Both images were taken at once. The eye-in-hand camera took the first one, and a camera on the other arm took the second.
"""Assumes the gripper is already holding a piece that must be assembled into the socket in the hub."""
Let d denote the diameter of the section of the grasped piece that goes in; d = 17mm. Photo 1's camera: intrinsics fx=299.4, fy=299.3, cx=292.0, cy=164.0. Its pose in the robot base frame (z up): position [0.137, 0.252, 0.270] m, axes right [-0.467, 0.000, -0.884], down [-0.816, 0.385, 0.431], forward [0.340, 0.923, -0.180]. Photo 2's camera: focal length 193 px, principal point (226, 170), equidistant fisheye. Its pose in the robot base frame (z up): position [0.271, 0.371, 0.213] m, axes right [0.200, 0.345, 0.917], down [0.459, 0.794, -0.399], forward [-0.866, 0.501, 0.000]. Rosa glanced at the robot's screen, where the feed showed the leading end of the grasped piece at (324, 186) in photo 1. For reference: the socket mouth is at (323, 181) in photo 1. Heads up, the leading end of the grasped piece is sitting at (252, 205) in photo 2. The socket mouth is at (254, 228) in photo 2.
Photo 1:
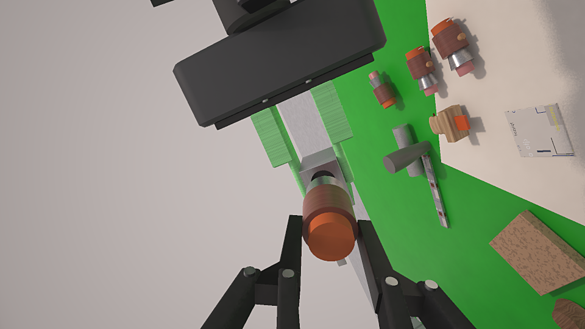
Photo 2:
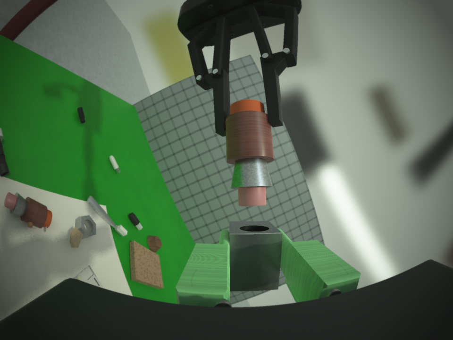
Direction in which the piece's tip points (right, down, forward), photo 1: [0.05, -0.36, 0.93]
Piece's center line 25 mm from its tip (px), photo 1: (326, 204)
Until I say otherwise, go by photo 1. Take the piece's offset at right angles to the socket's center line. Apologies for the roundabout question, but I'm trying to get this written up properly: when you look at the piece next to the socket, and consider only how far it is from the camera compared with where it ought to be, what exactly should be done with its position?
Move it farther from the camera
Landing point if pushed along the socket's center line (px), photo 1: (324, 178)
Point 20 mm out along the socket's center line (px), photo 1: (323, 192)
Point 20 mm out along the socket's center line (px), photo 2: (254, 196)
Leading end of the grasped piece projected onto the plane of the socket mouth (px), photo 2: (251, 229)
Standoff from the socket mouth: 14.7 mm
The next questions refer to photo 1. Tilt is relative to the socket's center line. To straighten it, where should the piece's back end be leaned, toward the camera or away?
It should be leaned toward the camera.
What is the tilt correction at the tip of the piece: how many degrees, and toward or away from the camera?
3° away from the camera
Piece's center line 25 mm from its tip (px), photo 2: (250, 164)
